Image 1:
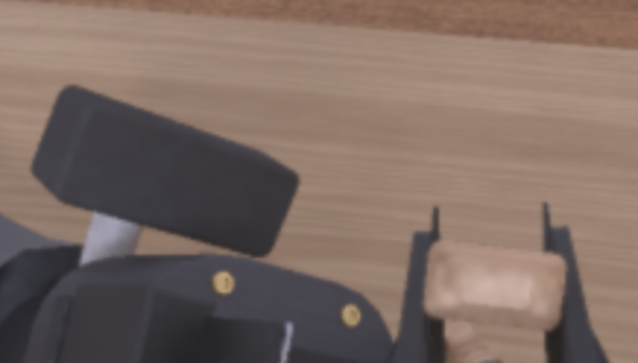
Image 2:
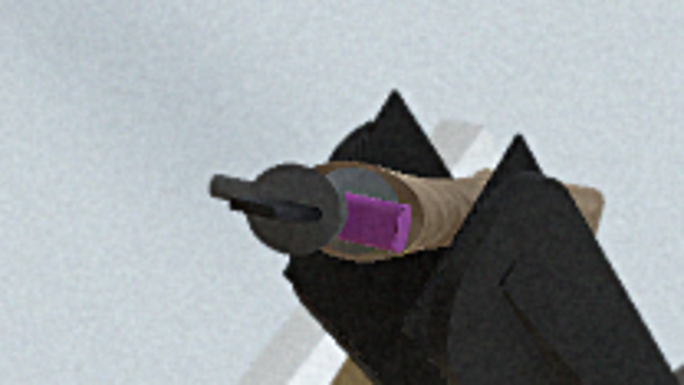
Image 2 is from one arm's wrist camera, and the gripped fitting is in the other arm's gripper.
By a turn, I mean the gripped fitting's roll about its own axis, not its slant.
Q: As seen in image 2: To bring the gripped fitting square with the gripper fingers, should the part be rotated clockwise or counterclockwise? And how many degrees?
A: 9° clockwise
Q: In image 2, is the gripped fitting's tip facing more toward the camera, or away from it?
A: toward
